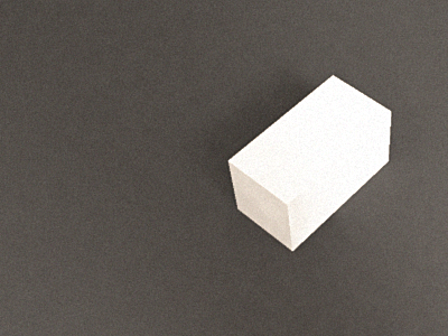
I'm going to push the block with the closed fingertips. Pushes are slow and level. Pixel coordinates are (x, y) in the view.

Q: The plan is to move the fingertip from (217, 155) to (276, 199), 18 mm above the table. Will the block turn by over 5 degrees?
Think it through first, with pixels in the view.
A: In the view, it goes mostly right.
The center of mass is at (313, 160). Projected to the push's height, it's at (313, 165).
The push's line passes below the center of mass.
Pushing right, below the center of mass, turns it counterclockwise.
Answer: Yes.
